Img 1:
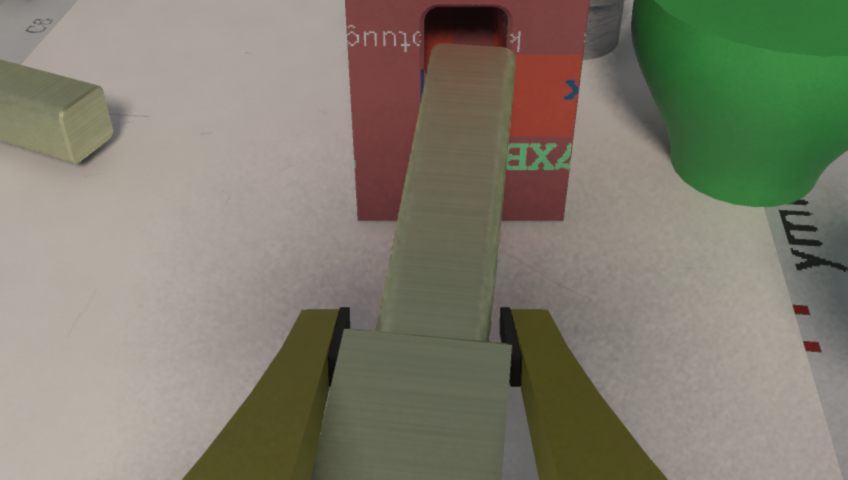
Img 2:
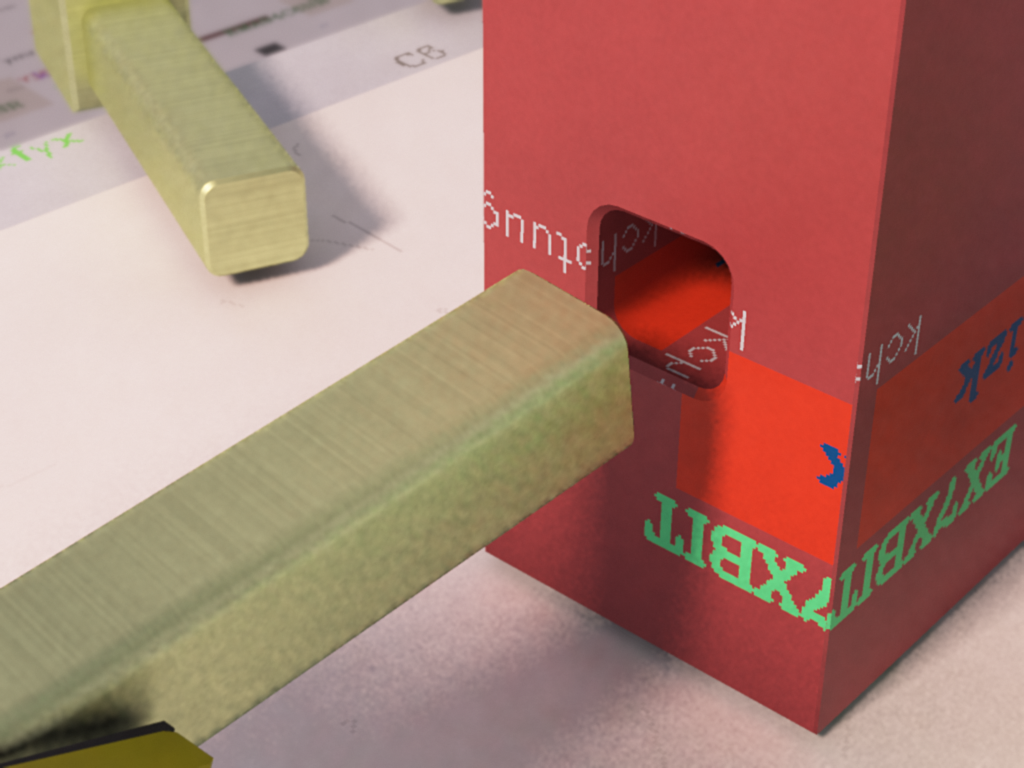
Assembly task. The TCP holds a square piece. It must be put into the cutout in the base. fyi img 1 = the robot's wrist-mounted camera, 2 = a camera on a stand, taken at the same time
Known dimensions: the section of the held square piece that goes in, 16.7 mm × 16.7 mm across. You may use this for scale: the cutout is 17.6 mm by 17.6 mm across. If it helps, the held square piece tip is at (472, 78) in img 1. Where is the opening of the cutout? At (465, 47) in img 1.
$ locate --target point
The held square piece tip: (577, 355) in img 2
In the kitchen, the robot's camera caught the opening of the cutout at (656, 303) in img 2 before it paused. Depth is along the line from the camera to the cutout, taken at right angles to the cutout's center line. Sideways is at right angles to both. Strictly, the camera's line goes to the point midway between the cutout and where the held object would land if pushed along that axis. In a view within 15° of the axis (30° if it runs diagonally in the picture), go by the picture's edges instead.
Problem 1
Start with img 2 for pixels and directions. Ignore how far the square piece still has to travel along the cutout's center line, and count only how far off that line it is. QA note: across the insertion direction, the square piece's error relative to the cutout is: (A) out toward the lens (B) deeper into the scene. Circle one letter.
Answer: A

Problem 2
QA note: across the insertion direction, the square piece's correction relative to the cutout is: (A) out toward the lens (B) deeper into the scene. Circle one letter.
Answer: B

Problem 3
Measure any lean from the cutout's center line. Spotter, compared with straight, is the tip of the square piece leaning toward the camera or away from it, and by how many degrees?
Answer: Toward the camera, 11°
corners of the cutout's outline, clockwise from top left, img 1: (423, 8), (509, 8), (504, 83), (423, 83)
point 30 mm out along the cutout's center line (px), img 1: (470, 123)
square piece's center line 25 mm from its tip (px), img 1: (460, 162)
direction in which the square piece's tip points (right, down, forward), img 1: [0.12, -0.73, 0.67]
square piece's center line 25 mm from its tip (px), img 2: (389, 478)
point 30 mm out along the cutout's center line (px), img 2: (468, 423)
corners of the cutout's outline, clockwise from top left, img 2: (594, 205), (728, 259), (717, 401), (590, 343)
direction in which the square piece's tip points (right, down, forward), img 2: [0.74, -0.48, 0.47]
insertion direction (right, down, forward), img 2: [0.66, -0.41, 0.63]
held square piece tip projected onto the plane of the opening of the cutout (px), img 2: (663, 300)
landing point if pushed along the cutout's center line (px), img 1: (469, 43)

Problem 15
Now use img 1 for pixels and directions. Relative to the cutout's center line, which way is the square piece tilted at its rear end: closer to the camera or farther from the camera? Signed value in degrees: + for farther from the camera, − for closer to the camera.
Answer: 7

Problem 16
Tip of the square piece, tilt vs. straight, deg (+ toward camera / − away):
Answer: 7°

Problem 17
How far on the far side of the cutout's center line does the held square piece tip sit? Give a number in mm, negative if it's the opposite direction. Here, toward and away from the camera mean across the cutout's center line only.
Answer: -0.7

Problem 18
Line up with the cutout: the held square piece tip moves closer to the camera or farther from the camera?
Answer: farther
